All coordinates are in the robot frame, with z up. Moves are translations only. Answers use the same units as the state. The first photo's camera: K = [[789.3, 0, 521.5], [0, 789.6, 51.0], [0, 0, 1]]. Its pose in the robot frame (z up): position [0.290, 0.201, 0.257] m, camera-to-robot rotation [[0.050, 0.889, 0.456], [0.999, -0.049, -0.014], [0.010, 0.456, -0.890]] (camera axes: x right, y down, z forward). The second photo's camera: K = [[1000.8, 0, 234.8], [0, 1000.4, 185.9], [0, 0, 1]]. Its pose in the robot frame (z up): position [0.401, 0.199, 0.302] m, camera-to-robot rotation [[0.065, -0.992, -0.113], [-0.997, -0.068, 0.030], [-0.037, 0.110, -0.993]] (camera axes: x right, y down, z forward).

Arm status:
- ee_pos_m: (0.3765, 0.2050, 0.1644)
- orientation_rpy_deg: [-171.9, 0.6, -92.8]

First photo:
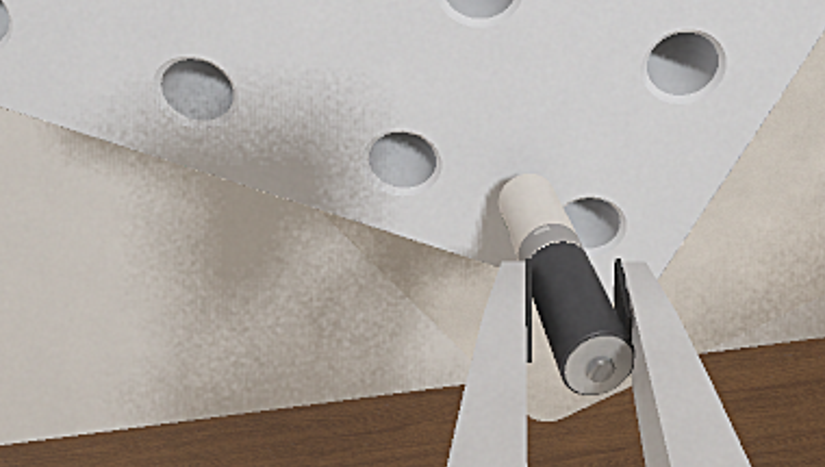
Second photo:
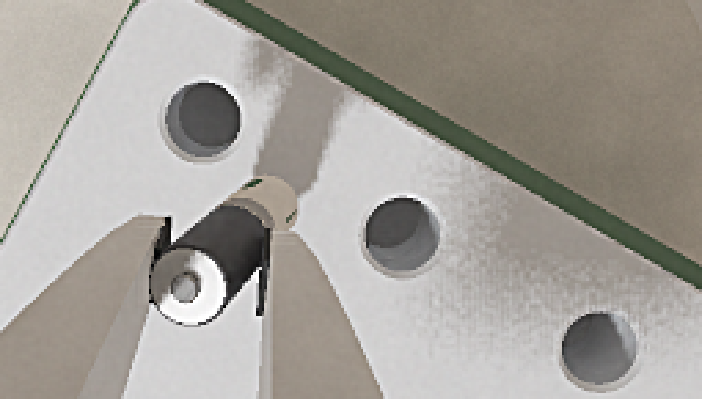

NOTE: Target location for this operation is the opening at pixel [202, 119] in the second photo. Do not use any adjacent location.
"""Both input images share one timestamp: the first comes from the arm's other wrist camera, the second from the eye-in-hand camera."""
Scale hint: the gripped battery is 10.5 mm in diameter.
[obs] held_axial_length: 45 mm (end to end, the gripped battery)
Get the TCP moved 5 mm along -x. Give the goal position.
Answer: (0.3715, 0.2050, 0.1644)
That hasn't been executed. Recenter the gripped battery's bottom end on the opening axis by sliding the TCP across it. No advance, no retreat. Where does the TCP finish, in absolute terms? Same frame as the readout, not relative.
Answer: (0.3896, 0.2169, 0.1644)
